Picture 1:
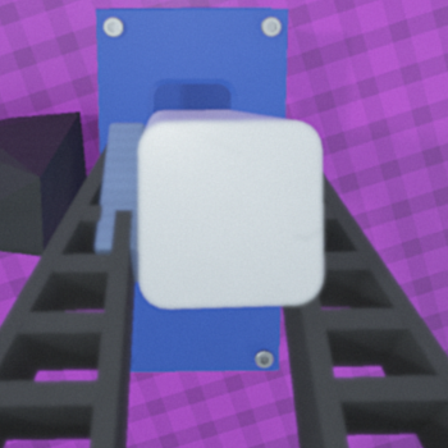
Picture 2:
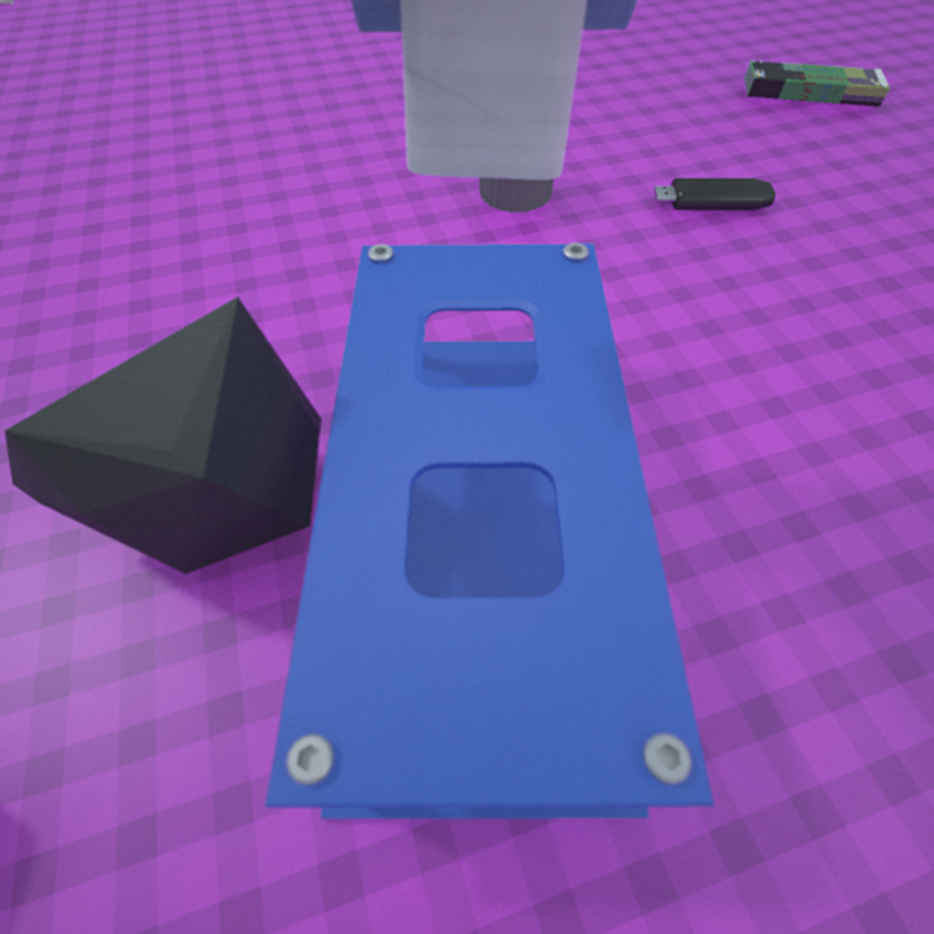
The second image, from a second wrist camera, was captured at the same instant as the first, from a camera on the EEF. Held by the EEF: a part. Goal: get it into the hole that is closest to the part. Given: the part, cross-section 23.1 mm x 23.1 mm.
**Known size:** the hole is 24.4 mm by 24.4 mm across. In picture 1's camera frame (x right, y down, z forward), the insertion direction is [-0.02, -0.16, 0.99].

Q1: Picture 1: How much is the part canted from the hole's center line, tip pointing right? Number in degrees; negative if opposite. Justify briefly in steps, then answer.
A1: Tip at (196, 157)
50 mm back along its center line: (218, 192)
If it were straight, that would be at (204, 248)
The difference has a component of 13.9 px right
At about 6.51 px/mm, that's 13.9 / 6.51 = 2.1 mm
Its tail end leans asin(2.1 / 50) = 2° that way, so its tip points left
=> -2
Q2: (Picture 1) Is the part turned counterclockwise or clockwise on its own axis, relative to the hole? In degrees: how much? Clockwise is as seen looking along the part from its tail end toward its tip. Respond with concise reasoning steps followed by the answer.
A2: Across its tip, its midline runs from (148, 158) to (243, 157)
Matched to the hole, that would run from (148, 158) to (243, 157)
So it's rolled about 0°
=> 0°
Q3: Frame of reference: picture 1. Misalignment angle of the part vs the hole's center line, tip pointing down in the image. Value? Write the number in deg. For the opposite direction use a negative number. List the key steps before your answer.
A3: Tip at (196, 157)
50 mm back along its center line: (218, 192)
If it were straight, that would be at (204, 248)
The difference has a component of 53.7 px up in the image
At about 6.19 px/mm, that's 53.7 / 6.19 = 8.7 mm
Its tail end leans asin(8.7 / 50) = 10° that way, so its tip points down in the image
=> 10
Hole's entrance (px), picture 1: (192, 122)
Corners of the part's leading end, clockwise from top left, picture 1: (148, 110), (242, 110), (243, 204), (148, 206)
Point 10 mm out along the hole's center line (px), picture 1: (193, 130)
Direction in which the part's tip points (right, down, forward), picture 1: [-0.06, 0.02, 1.00]
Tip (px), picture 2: (483, 152)
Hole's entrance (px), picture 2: (479, 341)
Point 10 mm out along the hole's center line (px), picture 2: (480, 304)
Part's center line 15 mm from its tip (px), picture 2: (489, 34)
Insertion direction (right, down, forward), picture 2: [0.01, 0.56, 0.83]
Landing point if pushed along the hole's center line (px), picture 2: (480, 341)
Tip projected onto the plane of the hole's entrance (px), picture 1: (192, 122)
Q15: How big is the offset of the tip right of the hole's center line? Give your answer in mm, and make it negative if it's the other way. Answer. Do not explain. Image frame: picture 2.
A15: 0.1
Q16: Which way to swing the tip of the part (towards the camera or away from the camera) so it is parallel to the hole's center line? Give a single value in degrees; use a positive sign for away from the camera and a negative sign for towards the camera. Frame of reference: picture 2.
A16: 10
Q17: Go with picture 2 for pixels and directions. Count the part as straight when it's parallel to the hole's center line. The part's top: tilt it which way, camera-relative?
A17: Toward the camera.
